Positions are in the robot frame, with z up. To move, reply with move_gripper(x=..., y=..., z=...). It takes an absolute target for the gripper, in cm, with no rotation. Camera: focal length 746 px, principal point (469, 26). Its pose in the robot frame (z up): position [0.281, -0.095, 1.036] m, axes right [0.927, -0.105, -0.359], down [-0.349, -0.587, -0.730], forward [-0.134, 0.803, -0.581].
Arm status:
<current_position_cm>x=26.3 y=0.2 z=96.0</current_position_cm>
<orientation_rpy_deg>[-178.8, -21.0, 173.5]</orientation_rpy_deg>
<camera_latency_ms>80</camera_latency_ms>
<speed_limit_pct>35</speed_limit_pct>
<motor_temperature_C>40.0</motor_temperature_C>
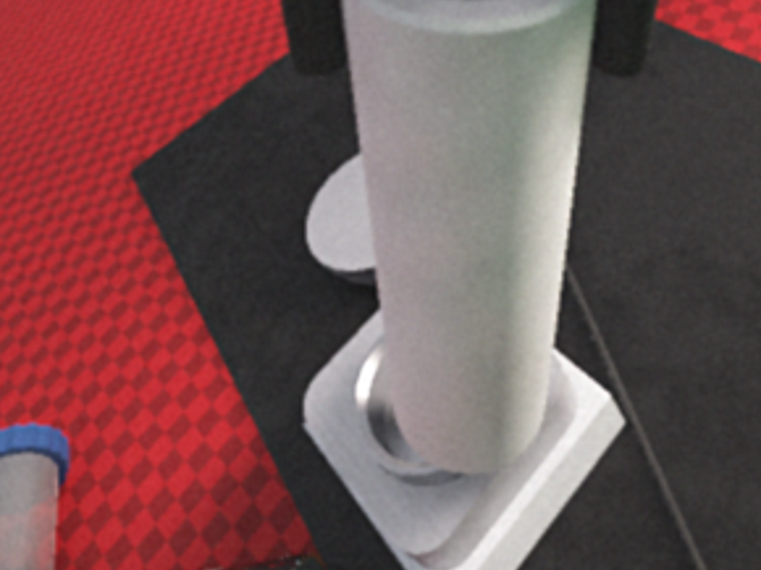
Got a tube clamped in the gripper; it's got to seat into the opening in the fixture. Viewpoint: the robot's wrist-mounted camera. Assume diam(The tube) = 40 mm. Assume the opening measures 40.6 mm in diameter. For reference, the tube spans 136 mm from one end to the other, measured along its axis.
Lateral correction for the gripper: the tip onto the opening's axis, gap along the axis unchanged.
move_gripper(x=24.9, y=1.2, z=96.0)

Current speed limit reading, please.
35%
